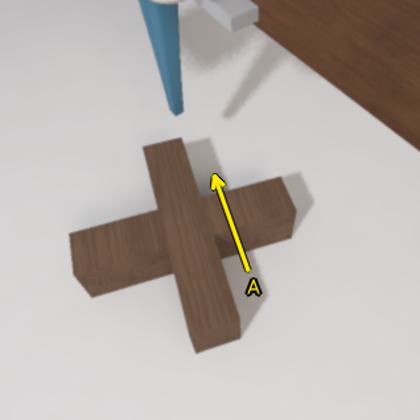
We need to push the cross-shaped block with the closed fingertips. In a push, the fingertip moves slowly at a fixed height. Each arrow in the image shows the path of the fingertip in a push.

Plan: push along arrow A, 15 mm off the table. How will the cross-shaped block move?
It slides, and turns counterclockwise by about 45° (seen from above).
